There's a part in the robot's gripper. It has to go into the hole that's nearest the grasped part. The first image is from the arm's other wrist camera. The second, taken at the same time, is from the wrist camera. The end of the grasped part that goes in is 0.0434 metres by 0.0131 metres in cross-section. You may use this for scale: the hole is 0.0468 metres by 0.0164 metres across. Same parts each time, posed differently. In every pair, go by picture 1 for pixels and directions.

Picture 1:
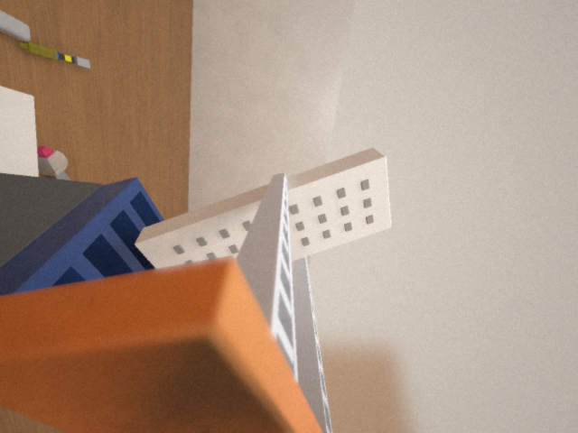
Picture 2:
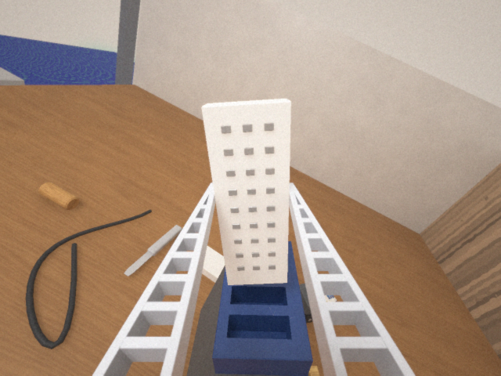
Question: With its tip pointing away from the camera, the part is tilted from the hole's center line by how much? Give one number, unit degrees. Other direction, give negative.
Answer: -2.5

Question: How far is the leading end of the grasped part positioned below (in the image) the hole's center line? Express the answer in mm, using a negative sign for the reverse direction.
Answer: 0.7

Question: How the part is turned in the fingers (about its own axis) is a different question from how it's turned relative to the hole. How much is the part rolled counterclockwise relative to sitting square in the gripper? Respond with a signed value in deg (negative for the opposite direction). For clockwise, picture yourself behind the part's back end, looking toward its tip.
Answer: -0.2
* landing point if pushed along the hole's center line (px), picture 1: [114, 276]

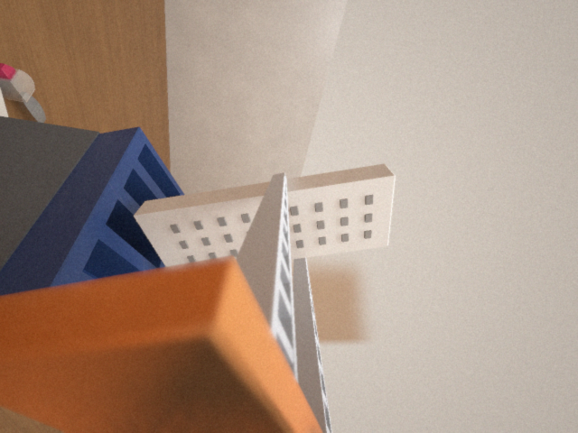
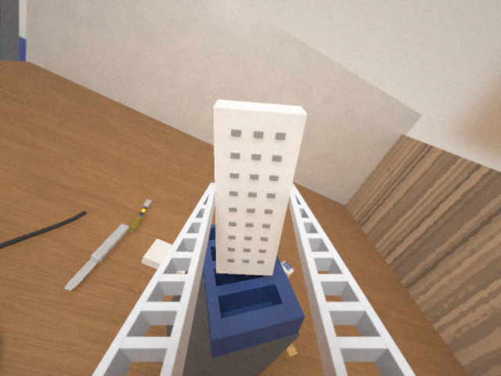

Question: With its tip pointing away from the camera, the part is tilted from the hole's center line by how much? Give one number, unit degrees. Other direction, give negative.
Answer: 0.0

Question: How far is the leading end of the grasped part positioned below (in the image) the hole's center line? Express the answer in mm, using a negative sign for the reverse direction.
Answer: 3.1

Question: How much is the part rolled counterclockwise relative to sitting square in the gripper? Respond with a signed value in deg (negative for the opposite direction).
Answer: 0.1
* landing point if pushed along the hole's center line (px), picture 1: [137, 243]
